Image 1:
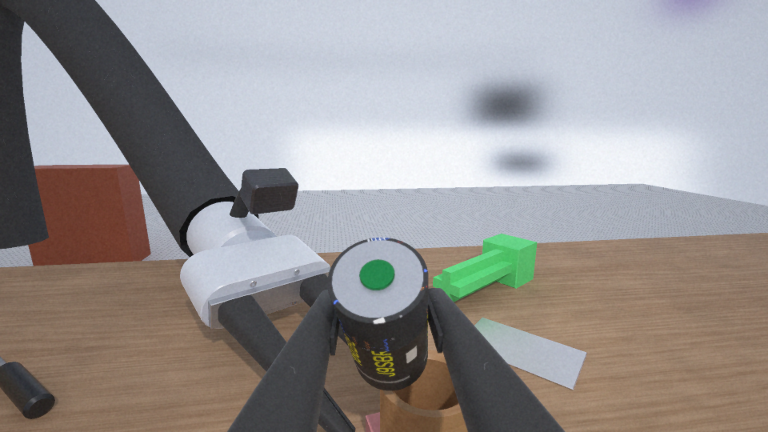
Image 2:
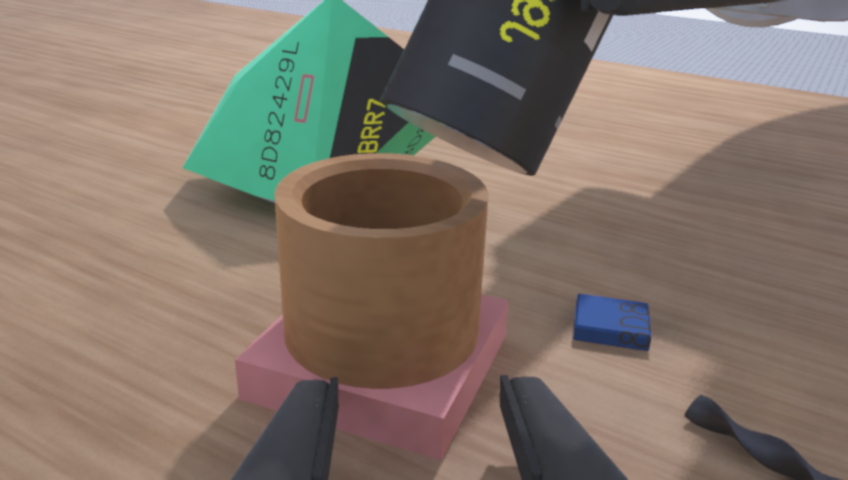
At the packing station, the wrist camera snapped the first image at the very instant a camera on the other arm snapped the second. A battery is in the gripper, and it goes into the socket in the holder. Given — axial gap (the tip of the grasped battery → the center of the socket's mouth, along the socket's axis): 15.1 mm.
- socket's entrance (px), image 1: [428, 378]
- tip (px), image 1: [390, 352]
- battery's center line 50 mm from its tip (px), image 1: [380, 293]
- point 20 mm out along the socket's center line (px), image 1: [430, 340]
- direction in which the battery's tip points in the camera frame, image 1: [0.09, 0.68, 0.72]
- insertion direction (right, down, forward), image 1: [0.00, 0.97, 0.24]
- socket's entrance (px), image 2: [382, 190]
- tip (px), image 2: [456, 140]
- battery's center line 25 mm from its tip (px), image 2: [513, 21]
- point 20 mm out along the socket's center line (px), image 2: [383, 98]
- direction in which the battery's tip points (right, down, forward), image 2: [-0.44, 0.90, 0.04]
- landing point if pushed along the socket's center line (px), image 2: [452, 211]
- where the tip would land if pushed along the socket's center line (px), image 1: [390, 381]
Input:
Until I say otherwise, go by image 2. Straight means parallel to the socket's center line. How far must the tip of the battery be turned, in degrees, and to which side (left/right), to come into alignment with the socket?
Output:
24 degrees, right
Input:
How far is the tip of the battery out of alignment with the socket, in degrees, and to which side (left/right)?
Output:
24 degrees, left
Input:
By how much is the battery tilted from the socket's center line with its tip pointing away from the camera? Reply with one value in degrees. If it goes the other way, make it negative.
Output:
-23
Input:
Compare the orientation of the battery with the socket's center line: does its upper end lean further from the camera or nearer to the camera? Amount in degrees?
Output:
further, 23°
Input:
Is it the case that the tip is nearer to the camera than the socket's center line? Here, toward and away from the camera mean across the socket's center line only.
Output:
yes
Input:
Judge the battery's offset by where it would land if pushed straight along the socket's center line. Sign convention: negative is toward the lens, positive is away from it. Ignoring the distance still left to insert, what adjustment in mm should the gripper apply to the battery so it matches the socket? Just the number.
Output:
10
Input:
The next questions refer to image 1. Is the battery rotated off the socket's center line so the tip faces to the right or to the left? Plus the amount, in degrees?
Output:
right, 2°
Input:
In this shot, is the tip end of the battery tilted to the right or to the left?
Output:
It's tilted to the right.
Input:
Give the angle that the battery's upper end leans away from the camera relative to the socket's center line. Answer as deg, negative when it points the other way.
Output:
-33
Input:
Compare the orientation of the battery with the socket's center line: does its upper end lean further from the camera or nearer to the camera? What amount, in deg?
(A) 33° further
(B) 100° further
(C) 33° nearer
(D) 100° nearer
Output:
C
